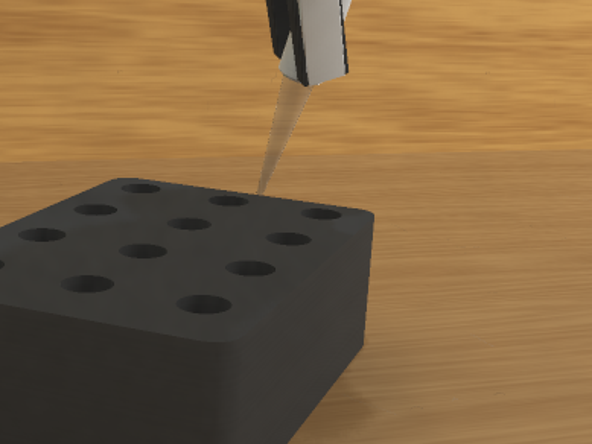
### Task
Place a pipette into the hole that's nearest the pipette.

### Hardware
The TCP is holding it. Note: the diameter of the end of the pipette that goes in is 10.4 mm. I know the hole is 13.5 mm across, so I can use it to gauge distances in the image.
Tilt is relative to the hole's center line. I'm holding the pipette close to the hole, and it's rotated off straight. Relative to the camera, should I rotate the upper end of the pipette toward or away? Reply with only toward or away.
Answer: away
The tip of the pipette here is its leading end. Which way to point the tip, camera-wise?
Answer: Toward the camera.
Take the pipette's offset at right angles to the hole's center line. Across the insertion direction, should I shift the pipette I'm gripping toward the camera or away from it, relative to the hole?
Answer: I should shift it toward the camera.
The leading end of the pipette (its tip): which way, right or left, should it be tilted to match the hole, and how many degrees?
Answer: Right, 15°
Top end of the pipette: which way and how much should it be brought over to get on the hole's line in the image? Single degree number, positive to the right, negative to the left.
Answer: -15°
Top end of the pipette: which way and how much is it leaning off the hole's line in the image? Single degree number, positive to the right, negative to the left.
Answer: 15°
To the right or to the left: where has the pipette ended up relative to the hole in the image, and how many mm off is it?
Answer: To the right, 10 mm
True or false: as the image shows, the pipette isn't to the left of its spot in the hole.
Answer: True
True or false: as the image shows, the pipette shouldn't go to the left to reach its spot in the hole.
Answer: False
